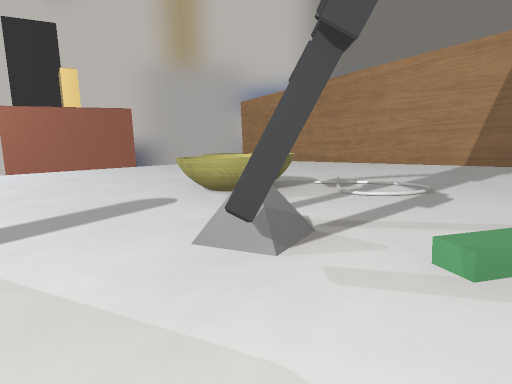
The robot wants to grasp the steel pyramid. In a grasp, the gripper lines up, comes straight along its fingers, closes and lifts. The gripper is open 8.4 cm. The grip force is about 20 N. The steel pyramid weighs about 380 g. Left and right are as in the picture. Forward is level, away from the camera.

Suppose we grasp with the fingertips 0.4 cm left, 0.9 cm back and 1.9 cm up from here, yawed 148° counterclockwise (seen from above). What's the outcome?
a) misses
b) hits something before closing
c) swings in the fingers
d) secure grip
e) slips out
a
